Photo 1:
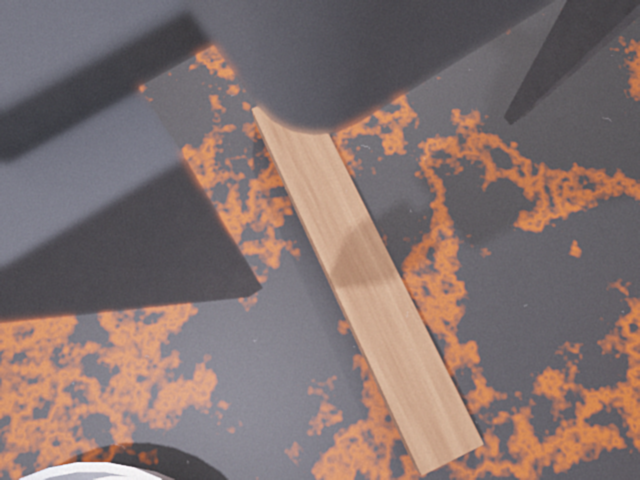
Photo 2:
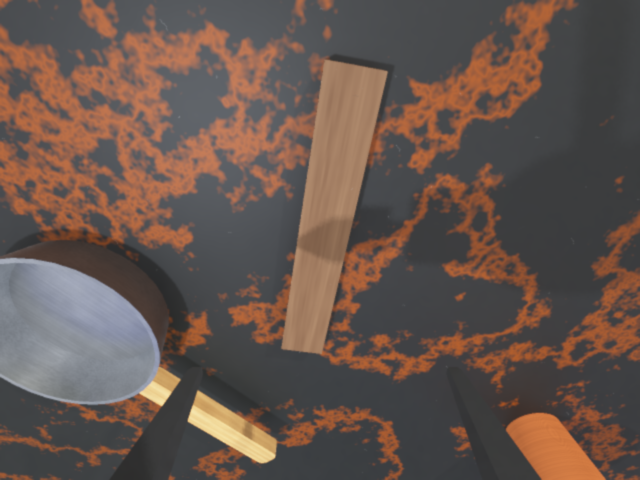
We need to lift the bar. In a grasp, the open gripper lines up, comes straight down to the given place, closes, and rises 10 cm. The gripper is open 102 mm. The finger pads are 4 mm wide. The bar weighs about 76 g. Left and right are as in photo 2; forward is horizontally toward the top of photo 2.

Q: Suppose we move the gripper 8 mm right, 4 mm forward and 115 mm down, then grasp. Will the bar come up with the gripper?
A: Yes

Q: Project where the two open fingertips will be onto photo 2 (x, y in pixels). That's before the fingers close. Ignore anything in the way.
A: (263, 233) and (406, 232)

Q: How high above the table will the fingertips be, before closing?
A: 8 mm

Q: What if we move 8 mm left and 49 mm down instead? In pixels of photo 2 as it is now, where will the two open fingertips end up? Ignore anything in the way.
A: (215, 296) and (403, 296)

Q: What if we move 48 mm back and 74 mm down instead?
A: (248, 328) and (398, 328)

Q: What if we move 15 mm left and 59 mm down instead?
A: (208, 285) and (387, 284)

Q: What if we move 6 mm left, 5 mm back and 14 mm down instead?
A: (201, 352) and (422, 352)

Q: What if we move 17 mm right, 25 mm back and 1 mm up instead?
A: (248, 409) and (475, 409)

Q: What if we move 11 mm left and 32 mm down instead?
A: (200, 317) and (404, 317)

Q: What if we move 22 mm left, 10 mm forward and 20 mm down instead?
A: (165, 319) and (388, 318)

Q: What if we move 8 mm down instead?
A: (208, 355) and (441, 355)
